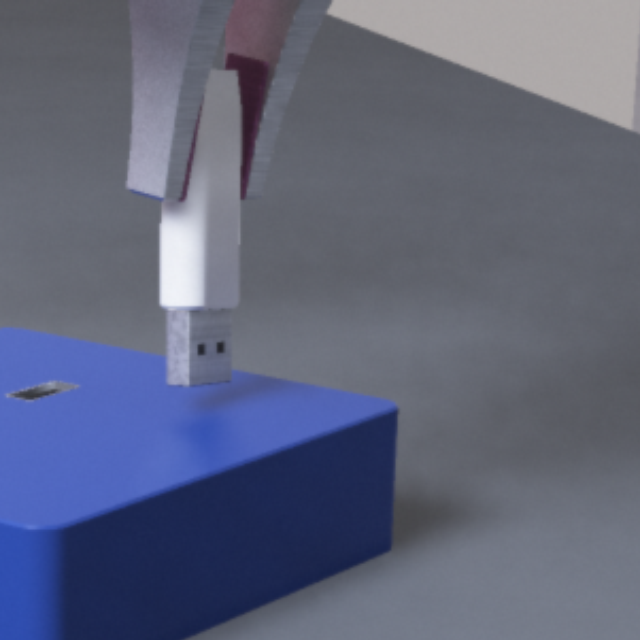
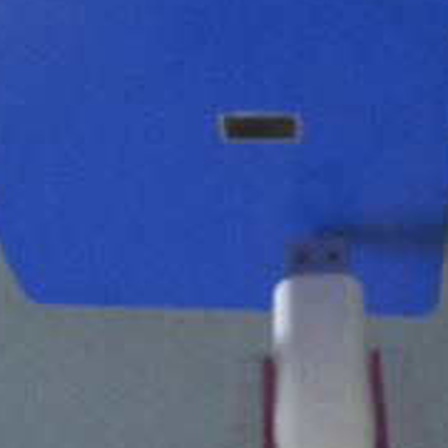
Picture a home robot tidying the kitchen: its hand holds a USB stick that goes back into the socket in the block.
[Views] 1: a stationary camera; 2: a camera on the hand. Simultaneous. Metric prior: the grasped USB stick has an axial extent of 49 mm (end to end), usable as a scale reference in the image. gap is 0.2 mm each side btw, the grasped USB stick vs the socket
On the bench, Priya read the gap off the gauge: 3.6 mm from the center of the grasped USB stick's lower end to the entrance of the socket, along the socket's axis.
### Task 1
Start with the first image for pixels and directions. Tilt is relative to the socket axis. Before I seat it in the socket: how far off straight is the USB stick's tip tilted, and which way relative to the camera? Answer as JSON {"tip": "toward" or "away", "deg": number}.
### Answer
{"tip": "toward", "deg": 8.4}
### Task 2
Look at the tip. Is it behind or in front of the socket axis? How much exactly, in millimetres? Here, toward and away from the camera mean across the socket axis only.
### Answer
In front, 8 mm
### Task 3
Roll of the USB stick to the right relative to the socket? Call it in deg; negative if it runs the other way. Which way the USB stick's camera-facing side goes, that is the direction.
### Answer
1.2
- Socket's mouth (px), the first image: [42, 391]
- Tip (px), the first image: [199, 383]
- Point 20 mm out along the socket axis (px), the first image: [43, 268]
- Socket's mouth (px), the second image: [259, 127]
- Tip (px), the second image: [316, 246]
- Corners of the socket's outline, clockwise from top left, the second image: [221, 115], [296, 115], [297, 139], [224, 138]
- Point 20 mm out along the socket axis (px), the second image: [241, 209]
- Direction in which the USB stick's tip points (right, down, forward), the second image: [-0.03, -0.77, 0.63]
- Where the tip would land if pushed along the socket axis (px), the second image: [318, 232]
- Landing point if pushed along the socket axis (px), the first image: [198, 405]
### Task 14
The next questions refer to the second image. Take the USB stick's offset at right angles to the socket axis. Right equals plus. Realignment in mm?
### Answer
-13 mm
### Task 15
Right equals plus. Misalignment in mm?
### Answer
13 mm
